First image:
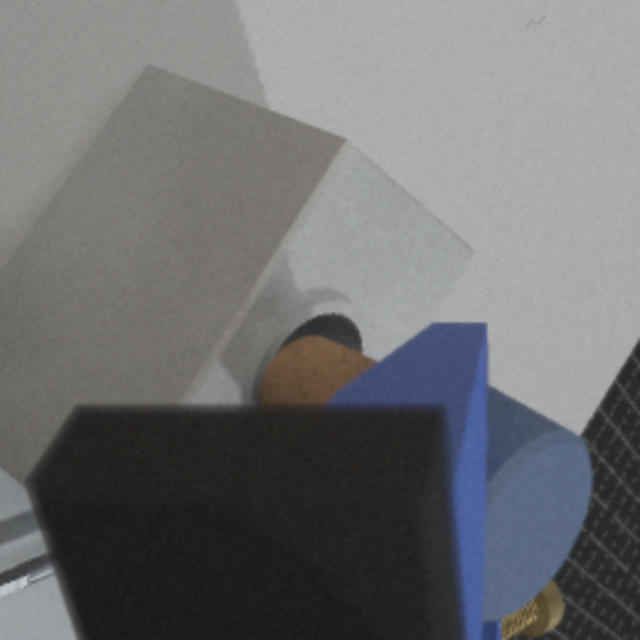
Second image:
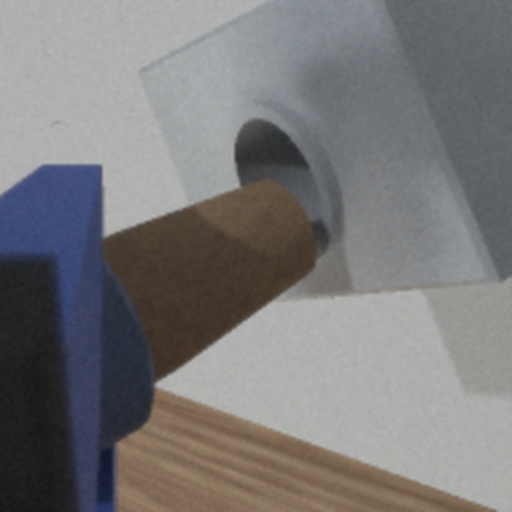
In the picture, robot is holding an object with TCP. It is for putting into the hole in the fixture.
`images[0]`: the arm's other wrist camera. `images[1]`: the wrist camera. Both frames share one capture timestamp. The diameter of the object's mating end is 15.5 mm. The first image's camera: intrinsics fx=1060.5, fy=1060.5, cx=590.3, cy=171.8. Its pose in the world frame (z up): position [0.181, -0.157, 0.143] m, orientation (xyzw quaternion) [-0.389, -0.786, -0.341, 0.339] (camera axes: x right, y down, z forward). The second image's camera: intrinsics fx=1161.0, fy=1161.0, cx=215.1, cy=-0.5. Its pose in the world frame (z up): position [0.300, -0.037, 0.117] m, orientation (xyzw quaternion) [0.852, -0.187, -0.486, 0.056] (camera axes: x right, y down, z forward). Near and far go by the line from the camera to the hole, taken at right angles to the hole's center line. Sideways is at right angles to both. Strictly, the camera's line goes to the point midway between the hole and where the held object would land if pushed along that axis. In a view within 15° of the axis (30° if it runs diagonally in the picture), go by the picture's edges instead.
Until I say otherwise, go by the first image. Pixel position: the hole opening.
(315, 372)

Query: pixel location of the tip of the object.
(299, 380)

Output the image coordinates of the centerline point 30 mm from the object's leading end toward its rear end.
(469, 490)

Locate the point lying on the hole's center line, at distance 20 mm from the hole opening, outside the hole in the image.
(424, 434)

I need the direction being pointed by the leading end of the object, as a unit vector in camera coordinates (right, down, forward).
[-0.77, -0.29, 0.56]

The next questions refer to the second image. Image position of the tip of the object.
(281, 228)

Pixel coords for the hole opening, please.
(276, 184)

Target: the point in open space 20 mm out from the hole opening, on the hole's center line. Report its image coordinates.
(131, 251)

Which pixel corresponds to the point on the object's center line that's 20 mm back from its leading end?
(137, 304)

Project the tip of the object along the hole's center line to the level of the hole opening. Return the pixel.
(298, 220)

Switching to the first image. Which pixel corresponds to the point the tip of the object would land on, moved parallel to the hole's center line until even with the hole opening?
(286, 372)

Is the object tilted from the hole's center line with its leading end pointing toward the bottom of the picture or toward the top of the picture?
up

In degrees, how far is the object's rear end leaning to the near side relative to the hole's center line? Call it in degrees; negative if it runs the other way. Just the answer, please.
1

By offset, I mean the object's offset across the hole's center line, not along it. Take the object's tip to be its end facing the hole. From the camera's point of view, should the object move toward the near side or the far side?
Toward the far side.

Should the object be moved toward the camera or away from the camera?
away from the camera

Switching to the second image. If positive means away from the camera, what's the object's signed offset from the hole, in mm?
-1.1 mm
